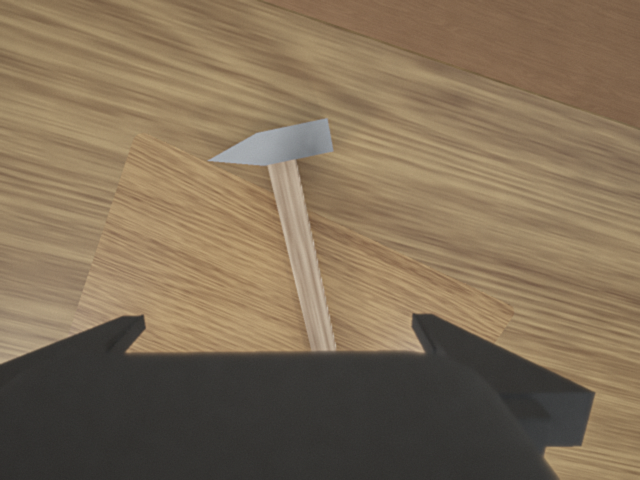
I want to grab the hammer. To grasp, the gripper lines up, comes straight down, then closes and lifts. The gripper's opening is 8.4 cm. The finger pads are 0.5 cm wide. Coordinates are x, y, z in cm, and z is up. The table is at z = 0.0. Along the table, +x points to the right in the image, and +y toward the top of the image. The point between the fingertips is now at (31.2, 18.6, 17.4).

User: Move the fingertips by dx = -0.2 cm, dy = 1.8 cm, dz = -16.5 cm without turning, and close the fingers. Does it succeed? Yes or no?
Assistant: Yes
